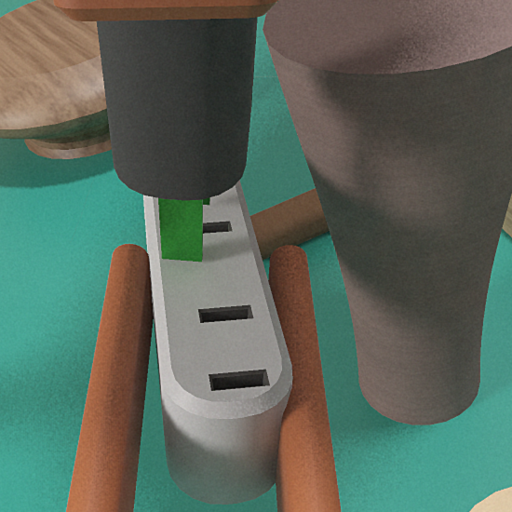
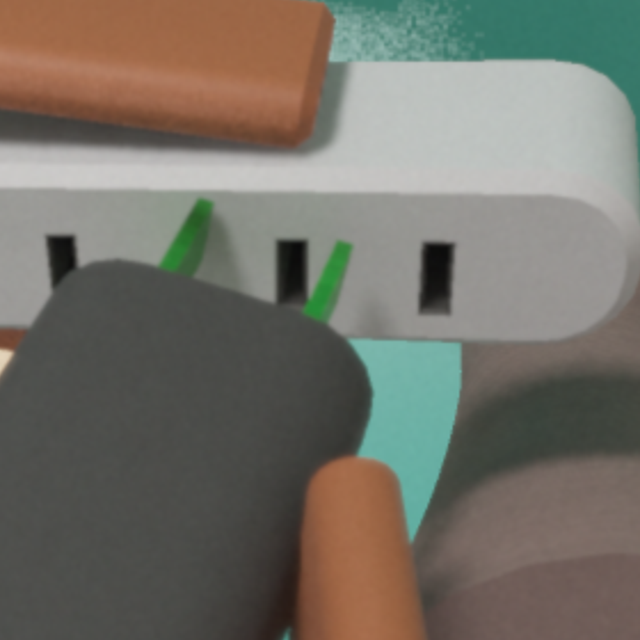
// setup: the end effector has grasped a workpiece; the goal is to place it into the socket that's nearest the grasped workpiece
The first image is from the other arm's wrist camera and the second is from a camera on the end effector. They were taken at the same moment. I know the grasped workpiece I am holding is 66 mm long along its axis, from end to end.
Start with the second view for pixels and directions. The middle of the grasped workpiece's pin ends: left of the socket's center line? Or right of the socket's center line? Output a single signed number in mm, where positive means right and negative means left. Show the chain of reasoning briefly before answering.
Leading end at (269, 247), socket at (363, 277)
Gap along the axis ≈ 1.3 mm
Pushed straight in, it lands at (271, 239)
Its miss has a component of 97.0 px left
Scale that way ≈ 11.33 px/mm
Offset = 97.0 / 11.33 = 8.6 mm
Answer: -8.6

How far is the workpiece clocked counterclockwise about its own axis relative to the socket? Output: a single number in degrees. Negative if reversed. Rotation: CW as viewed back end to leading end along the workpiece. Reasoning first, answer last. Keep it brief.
Across its leading end, its midline runs from (193, 224) to (346, 271)
Matched to the socket, that would run from (192, 239) to (349, 256)
So it's rolled about 12° clockwise
Answer: -12

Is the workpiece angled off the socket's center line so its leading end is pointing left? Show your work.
Leading end at (269, 247)
30 mm back along its center line: (163, 452)
If it were straight, that would be at (227, 461)
The difference has a component of 64.6 px left
At about 13.05 px/mm, that's 64.6 / 13.05 = 5.0 mm
Its back end leans asin(5.0 / 30) = 10° that way, so its leading end points right
Answer: no

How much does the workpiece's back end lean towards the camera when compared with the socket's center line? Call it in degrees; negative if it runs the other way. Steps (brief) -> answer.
If it were straight, the workpiece would be seen about 33° from end-on
It's seen about 35° from end-on
Its back end leans 35 - 33 = 2° away from the camera, so its leading end points towards the camera
Answer: -2

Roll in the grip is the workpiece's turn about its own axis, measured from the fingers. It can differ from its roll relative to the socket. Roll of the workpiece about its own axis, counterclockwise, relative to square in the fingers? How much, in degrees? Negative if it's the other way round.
-6

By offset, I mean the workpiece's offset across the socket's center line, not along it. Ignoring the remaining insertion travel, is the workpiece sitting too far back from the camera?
No.

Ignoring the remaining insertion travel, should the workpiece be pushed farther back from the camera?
Yes.
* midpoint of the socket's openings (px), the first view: (203, 206)
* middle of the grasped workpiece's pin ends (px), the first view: (187, 229)
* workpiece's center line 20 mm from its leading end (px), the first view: (185, 131)
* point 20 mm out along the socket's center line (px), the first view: (203, 99)
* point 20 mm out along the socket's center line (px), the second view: (345, 413)
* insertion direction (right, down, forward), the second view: [0.21, -0.68, 0.70]
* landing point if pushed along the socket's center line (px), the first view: (187, 235)
